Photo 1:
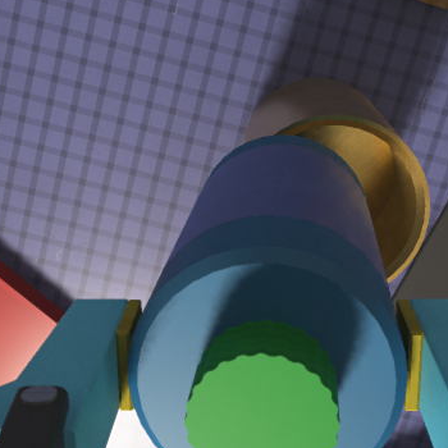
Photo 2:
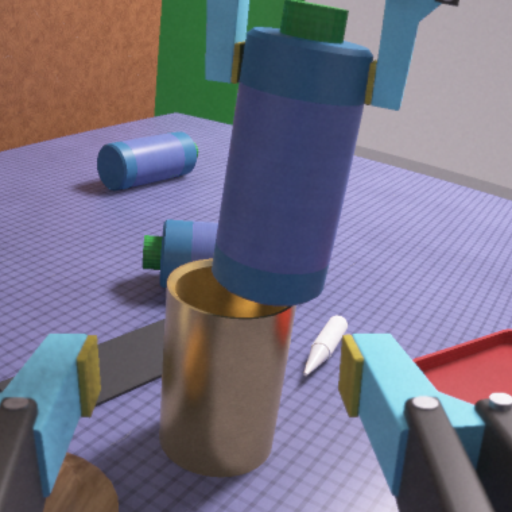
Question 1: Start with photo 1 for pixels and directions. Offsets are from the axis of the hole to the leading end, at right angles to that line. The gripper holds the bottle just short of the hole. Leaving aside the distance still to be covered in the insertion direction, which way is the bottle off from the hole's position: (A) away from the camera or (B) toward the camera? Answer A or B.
B

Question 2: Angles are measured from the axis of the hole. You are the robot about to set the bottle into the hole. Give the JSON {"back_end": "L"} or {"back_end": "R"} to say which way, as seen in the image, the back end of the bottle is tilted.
{"back_end": "L"}

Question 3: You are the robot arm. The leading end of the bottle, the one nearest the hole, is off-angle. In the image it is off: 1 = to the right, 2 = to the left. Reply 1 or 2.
1

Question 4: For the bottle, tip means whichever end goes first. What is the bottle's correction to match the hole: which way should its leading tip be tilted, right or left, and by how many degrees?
Left, 3 degrees

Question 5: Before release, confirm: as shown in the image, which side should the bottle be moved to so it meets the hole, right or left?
Right

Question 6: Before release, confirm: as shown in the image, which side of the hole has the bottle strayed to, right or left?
Left

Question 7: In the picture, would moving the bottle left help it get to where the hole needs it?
No
